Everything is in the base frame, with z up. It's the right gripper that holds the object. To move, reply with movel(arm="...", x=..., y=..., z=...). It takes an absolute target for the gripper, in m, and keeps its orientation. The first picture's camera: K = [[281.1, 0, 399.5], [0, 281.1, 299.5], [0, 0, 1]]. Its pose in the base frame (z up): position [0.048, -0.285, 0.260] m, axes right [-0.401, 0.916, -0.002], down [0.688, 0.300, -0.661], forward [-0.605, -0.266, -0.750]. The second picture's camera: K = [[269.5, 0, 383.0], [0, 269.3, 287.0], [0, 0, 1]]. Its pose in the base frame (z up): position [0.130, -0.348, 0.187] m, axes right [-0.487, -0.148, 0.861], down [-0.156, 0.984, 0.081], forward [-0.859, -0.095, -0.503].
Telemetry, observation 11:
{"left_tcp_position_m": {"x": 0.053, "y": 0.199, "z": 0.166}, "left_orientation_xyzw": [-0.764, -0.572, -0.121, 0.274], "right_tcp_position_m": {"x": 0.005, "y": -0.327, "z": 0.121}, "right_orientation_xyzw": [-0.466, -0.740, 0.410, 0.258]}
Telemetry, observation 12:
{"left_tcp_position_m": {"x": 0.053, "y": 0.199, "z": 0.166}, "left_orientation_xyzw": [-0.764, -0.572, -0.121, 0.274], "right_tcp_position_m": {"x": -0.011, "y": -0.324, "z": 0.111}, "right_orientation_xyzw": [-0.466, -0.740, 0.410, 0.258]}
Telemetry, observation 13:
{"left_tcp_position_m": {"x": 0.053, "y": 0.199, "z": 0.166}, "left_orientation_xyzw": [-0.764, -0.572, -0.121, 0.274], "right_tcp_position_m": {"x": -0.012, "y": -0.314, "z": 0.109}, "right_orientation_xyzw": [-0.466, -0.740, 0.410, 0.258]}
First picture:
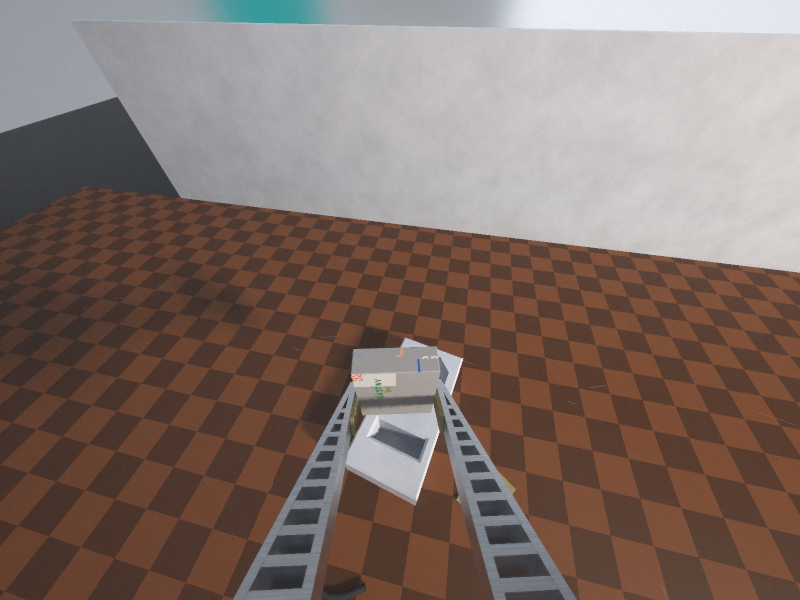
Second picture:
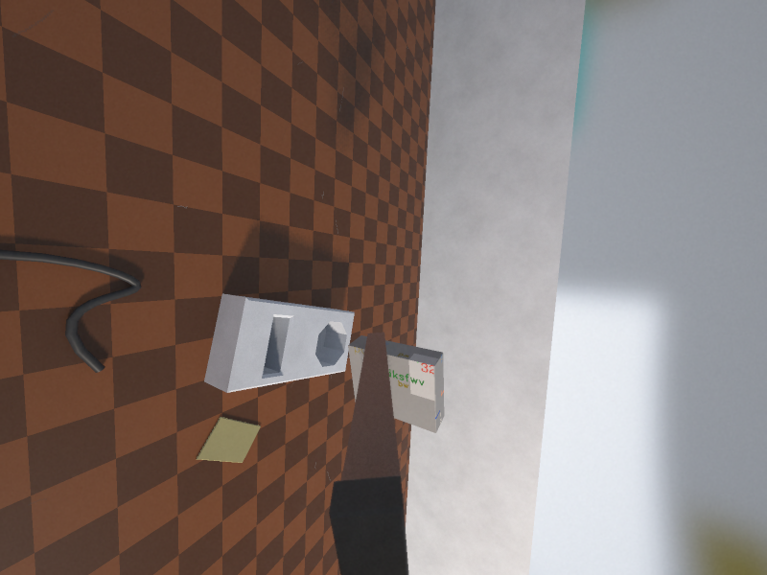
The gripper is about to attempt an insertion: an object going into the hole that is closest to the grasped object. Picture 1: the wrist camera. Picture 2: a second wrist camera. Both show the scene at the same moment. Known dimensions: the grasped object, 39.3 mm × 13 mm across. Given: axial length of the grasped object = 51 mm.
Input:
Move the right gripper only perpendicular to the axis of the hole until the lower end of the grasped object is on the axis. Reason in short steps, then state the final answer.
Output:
Now at {"x": -0.012, "y": -0.314, "z": 0.109}
Move by {"x": -0.001, "y": 0.000, "z": 0.000}
x: -0.012 - 0.001 = -0.013
y: -0.314 + 0.000 = -0.314
z: 0.109 + 0.000 = 0.109
=> movel(arm="right", x=-0.013, y=-0.314, z=0.109)

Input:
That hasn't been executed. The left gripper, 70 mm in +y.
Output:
movel(arm="left", x=0.053, y=0.269, z=0.166)
